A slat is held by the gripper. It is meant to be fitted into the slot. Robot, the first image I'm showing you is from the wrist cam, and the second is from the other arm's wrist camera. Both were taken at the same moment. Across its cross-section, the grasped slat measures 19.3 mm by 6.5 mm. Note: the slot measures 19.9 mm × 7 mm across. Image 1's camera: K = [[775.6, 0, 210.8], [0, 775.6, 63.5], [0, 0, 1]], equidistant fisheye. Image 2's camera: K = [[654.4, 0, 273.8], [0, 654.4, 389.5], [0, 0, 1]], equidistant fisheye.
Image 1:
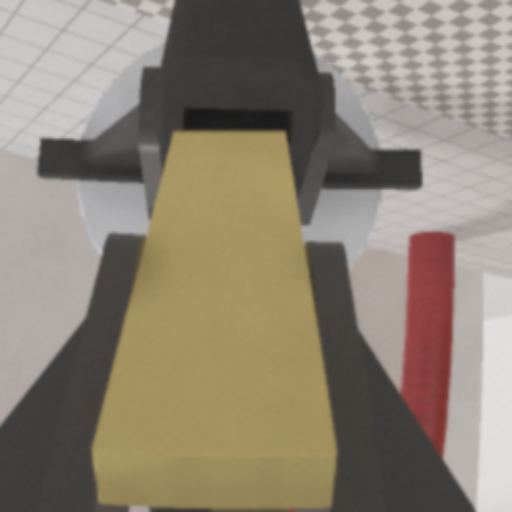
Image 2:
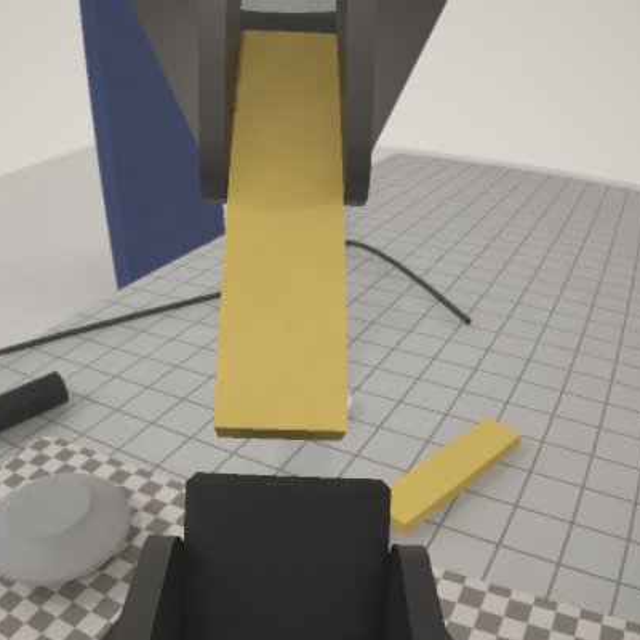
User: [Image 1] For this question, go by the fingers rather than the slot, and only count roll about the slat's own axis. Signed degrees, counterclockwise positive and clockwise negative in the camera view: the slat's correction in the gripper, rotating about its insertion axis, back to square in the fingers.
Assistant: -2°
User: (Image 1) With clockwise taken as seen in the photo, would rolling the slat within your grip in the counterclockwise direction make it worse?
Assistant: Yes
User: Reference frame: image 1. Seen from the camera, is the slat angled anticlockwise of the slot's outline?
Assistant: Yes
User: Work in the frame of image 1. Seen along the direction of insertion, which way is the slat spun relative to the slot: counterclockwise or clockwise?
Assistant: It's spun counterclockwise.
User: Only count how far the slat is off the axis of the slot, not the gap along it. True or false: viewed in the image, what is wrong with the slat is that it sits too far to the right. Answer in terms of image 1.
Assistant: False
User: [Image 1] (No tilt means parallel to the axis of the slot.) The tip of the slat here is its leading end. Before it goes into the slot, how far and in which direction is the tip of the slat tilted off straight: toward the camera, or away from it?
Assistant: 10° away from the camera
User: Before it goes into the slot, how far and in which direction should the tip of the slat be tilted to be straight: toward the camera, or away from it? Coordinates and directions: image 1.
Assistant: 10° toward the camera
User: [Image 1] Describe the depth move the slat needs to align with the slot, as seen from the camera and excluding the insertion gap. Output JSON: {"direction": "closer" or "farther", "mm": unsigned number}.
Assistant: {"direction": "closer", "mm": 1.2}
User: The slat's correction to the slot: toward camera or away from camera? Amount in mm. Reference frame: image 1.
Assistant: Toward camera, 1.2 mm.
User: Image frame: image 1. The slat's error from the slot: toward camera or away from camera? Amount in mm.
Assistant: Away from camera, 1.2 mm.
